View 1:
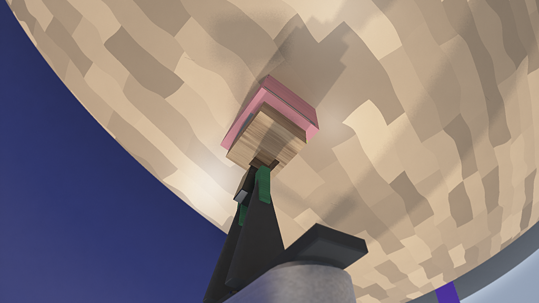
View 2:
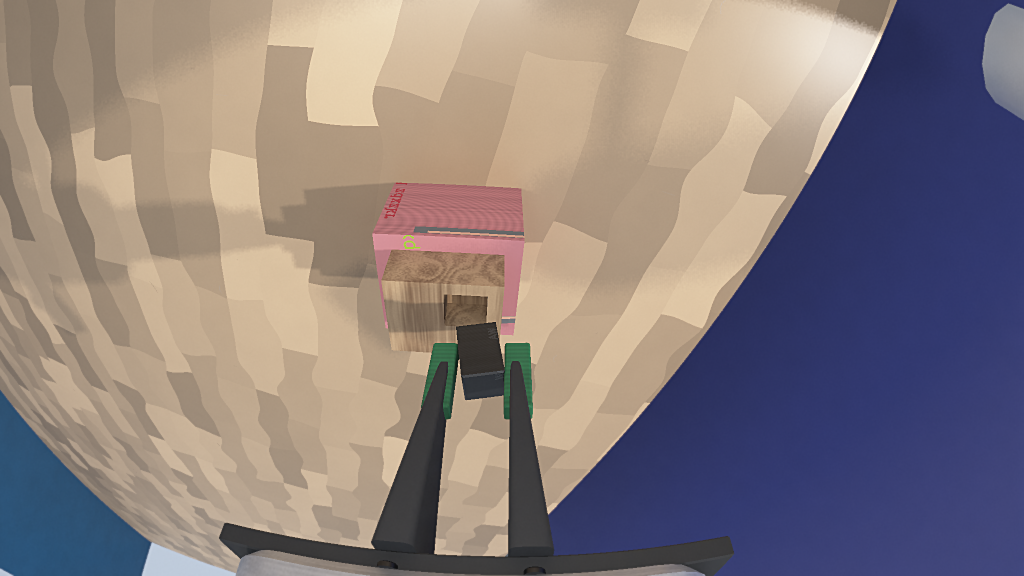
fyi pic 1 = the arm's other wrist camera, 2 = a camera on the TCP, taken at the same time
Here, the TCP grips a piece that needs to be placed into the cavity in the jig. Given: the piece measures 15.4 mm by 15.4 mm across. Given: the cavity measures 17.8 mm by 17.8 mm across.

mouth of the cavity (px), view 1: (264, 163)
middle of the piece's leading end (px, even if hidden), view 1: (255, 175)
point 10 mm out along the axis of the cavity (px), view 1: (262, 170)
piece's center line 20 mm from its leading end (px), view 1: (248, 194)
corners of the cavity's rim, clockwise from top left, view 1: (261, 149), (280, 162), (266, 176), (248, 164)
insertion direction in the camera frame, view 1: [0.11, -0.51, 0.85]
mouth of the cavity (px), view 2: (465, 311)
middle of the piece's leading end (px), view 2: (477, 336)
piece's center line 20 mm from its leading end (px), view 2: (482, 376)
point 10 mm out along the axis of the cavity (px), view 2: (463, 328)
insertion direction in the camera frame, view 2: [-0.01, -0.65, 0.76]
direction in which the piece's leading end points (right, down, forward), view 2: [-0.16, -0.66, 0.73]
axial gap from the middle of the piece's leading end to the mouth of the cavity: 12.0 mm
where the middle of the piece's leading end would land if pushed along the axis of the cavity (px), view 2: (478, 315)
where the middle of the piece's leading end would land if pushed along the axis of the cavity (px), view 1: (258, 166)
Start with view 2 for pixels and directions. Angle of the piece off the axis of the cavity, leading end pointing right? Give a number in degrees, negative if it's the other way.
-9
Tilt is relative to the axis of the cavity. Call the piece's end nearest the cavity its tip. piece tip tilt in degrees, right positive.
-9
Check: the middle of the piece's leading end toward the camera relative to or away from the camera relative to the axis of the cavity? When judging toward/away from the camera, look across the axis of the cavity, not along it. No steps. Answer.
away
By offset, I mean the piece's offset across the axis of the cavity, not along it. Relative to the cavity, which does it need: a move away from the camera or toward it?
toward
